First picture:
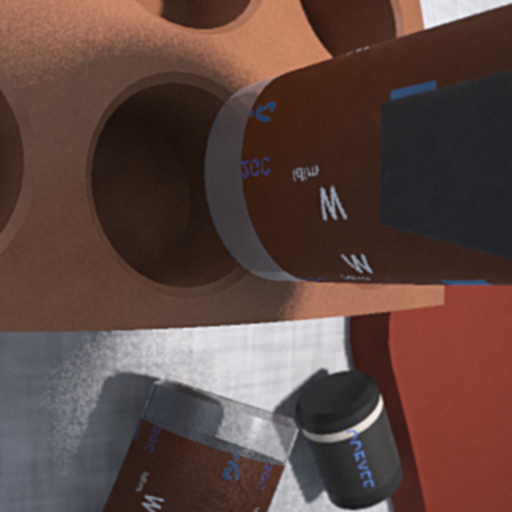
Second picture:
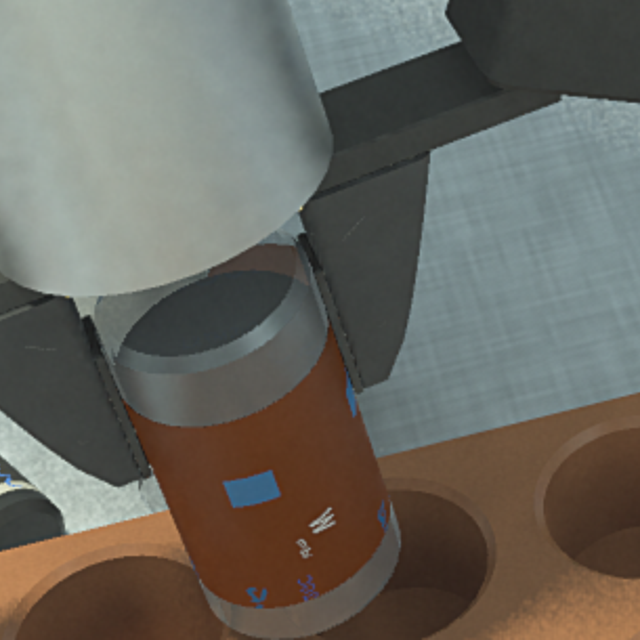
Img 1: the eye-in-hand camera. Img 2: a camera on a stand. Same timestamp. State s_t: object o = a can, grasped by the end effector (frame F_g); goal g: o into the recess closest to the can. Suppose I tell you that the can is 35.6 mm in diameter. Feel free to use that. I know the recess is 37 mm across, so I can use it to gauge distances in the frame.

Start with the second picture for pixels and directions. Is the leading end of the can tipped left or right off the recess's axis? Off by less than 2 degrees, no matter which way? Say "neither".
Right

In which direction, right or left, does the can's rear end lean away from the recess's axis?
Left

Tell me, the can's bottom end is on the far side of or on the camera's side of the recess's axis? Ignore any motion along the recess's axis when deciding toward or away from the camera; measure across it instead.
Camera's side

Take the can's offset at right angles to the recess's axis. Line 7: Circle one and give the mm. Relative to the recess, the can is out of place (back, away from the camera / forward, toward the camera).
Forward, toward the camera, 1.2 mm
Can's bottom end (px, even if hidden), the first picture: (272, 181)
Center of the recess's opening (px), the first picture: (192, 182)
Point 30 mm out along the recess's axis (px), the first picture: (311, 154)
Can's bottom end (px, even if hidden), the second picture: (304, 565)
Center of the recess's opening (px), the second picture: (385, 560)
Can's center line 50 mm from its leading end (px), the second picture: (231, 372)
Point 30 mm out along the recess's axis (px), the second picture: (364, 447)
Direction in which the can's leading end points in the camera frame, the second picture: [0.13, 0.77, 0.62]
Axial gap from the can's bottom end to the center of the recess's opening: 5.1 mm
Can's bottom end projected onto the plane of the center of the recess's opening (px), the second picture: (308, 584)
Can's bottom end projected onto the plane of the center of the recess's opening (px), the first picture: (255, 184)
